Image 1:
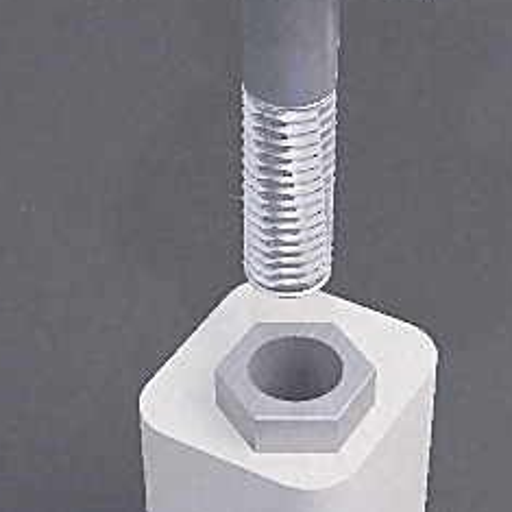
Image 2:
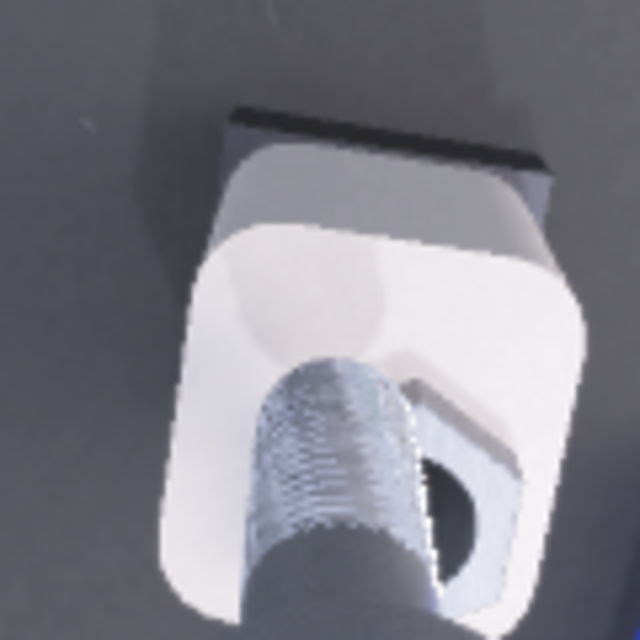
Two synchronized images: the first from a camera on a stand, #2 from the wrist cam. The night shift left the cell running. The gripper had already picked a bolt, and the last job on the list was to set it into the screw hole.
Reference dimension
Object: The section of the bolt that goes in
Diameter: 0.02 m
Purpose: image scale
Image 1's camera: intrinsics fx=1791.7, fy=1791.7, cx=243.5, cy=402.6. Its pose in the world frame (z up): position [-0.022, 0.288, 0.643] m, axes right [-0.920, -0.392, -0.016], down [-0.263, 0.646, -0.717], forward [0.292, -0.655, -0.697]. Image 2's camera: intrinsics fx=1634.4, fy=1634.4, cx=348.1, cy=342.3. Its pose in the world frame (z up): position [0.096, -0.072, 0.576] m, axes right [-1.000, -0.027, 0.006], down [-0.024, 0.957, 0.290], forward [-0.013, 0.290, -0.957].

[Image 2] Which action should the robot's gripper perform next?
Move the bolt 7.9 mm to the right and 18.7 mm away from the viewer. Then guide it straight in.
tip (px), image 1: [287, 272]
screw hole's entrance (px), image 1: [295, 368]
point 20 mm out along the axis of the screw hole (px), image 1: [295, 300]
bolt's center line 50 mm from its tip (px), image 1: [289, 88]
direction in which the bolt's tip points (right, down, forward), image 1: [0.01, 0.71, 0.71]
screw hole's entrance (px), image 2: [399, 527]
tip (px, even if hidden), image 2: [334, 427]
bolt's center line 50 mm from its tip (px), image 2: [340, 606]
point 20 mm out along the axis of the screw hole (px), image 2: [405, 591]
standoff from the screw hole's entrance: 10.9 mm
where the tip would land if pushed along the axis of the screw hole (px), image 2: [334, 399]
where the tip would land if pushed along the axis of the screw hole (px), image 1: [287, 308]
